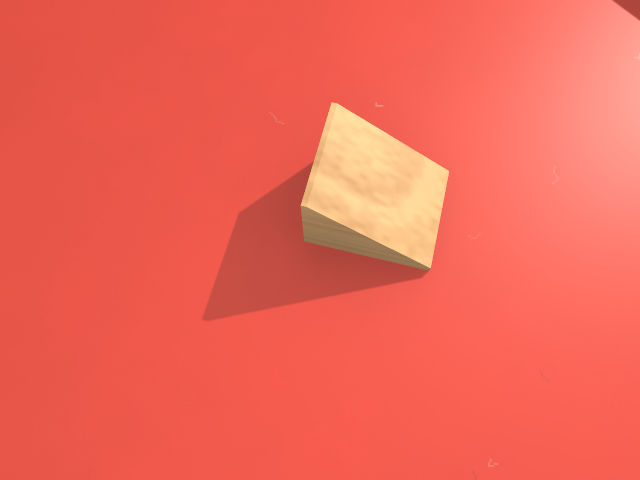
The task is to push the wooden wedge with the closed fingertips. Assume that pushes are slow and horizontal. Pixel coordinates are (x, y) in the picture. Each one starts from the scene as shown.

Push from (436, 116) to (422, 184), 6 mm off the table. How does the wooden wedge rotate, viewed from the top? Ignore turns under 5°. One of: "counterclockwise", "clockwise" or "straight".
clockwise

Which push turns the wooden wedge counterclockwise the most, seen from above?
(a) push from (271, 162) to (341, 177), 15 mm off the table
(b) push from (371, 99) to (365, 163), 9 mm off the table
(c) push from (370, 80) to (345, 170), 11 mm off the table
(c)
